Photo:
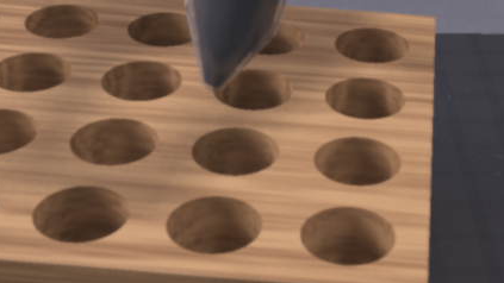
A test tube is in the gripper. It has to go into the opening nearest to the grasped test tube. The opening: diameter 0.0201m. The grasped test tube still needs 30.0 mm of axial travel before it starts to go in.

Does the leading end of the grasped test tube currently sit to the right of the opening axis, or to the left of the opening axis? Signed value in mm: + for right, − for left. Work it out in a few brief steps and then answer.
Tip at (212, 84), opening at (214, 224)
Gap along the axis ≈ 30.0 mm
Pushed straight in, it lands at (219, 211)
Its miss has a component of 5.7 px right
Scale that way ≈ 4.78 px/mm
Offset = 5.7 / 4.78 = 1.2 mm
=> 1.2

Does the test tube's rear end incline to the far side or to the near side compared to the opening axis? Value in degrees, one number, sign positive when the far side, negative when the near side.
-7

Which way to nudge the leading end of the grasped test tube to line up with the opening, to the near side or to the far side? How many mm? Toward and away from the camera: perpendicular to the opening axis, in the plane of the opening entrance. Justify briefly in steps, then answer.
Tip at (212, 84), opening at (214, 224)
Gap along the axis ≈ 30.0 mm
Pushed straight in, it lands at (219, 211)
Its miss has a component of 12.8 px to the far side
Scale that way ≈ 2.85 px/mm
Offset = 12.8 / 2.85 = 4.5 mm
=> Near side, 4.5 mm

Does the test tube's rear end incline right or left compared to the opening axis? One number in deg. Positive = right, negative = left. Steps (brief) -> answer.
Tip at (212, 84)
10 mm back along its center line: (224, 40)
If it were straight, that would be at (209, 36)
The difference has a component of 14.7 px right
At about 5.44 px/mm, that's 14.7 / 5.44 = 2.7 mm
Its rear end leans asin(2.7 / 10) = 16° that way, so its tip points left
=> 16
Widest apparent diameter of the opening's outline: 96 px
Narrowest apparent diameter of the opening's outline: 58 px
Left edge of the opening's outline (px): (165, 226)
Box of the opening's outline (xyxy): [166, 196, 262, 254]
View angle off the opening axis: 53°
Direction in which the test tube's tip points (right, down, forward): [-0.32, 0.63, 0.70]
